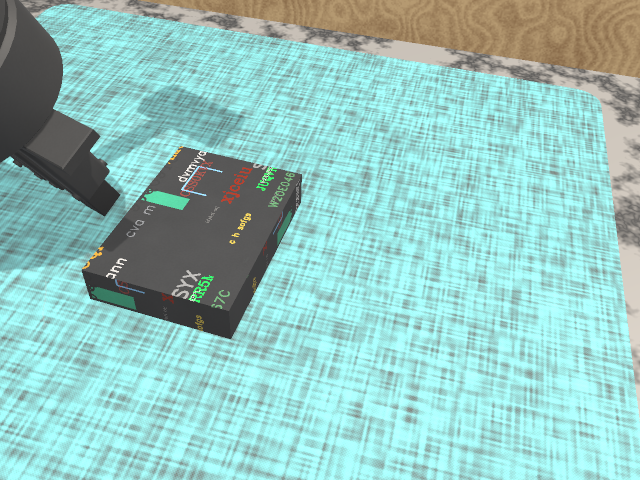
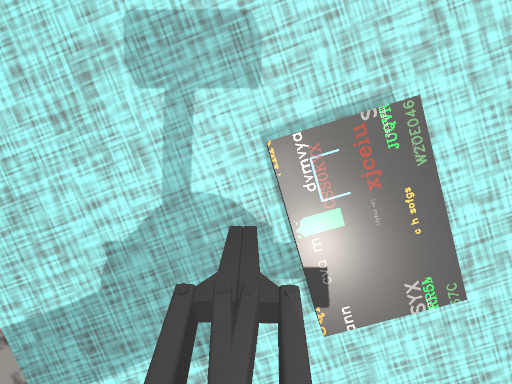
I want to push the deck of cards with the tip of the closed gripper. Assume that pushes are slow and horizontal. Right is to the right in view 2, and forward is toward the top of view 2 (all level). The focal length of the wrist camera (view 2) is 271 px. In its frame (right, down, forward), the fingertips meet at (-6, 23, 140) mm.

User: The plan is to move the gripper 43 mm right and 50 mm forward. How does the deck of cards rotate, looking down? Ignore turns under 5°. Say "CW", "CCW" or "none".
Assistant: CW

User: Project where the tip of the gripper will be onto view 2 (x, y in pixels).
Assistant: (330, 137)
